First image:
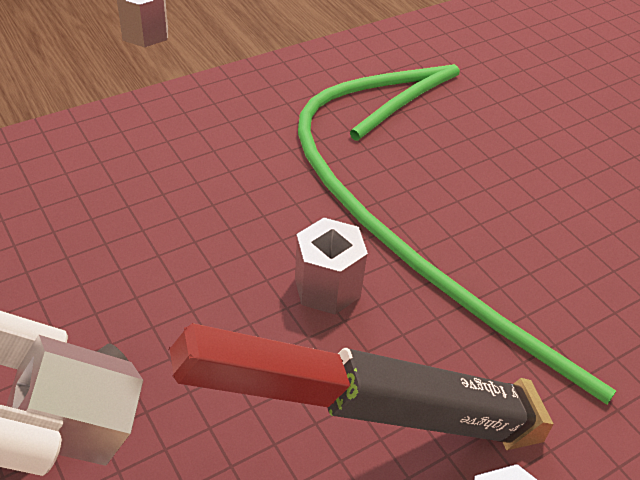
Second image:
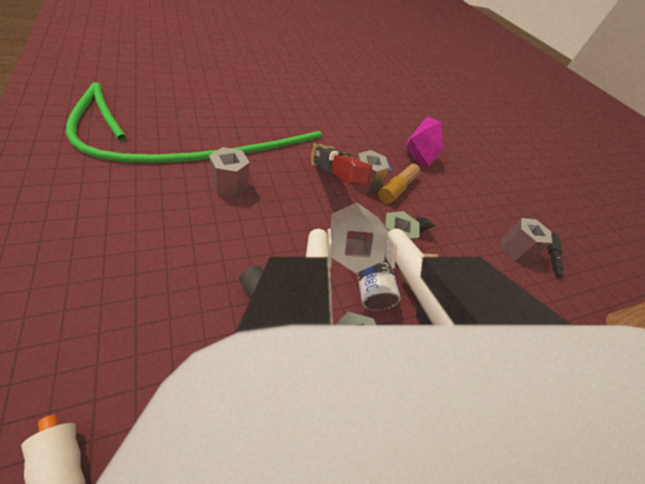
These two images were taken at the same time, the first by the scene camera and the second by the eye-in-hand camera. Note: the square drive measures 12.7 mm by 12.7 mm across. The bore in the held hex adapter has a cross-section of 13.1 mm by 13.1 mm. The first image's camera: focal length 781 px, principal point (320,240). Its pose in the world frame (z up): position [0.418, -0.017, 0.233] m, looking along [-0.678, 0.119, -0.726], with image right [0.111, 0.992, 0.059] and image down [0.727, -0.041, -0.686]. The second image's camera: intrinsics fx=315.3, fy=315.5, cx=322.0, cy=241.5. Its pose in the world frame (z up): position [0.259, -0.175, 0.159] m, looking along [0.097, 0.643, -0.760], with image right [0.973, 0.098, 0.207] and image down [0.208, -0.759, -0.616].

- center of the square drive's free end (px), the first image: (178,352)
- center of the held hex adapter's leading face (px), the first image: (119,412)
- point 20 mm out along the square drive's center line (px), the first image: (111,339)
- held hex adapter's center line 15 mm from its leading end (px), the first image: (71,399)
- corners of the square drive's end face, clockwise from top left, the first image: (185,325), (190,356), (172,378), (167,348)
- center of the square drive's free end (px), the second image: (361,174)
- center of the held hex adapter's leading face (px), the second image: (353,228)
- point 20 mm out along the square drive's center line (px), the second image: (371,180)
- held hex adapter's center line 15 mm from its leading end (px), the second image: (356,236)
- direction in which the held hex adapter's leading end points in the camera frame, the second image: [0.00, -0.31, 0.95]
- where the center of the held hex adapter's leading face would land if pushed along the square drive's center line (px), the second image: (352,227)
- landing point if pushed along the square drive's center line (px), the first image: (130,413)
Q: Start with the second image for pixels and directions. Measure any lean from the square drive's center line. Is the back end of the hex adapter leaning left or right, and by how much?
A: Left, 8°
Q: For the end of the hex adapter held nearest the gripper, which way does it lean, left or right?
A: left
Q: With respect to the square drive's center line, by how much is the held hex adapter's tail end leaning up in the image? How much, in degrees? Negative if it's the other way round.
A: 1
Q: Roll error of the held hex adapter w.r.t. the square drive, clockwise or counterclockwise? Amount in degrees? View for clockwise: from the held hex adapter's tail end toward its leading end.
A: counterclockwise, 4°
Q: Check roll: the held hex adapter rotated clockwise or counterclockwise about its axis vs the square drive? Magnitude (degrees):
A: counterclockwise, 4°
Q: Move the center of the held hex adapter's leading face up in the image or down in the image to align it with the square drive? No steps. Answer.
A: up
